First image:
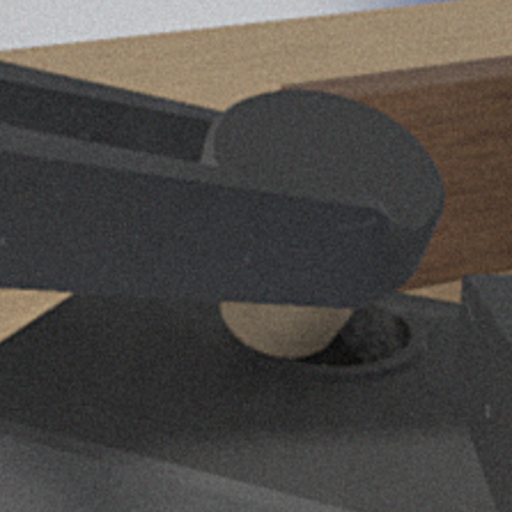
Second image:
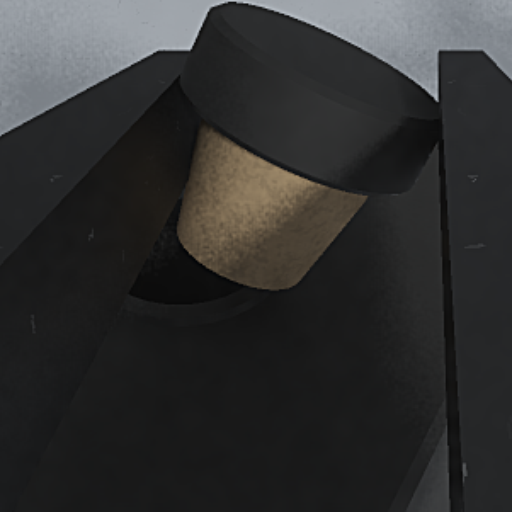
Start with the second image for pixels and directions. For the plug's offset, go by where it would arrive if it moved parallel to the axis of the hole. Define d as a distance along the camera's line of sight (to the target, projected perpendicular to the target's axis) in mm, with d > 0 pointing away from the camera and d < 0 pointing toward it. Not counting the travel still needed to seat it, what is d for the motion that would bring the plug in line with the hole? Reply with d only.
10.2
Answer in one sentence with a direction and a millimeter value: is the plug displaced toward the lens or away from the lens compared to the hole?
It is displaced 10.2 mm toward the lens.
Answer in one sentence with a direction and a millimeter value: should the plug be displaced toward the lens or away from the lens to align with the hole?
It should be displaced 10.2 mm away from the lens.
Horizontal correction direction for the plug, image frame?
left
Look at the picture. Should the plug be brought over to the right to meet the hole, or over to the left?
left
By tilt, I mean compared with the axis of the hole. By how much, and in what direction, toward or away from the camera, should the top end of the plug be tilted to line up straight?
11° toward the camera
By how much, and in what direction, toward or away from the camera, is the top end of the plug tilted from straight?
11° away from the camera
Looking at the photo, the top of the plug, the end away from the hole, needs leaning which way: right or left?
left
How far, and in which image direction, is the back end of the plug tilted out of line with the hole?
22° to the right
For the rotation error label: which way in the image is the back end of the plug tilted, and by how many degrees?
Right, 22°
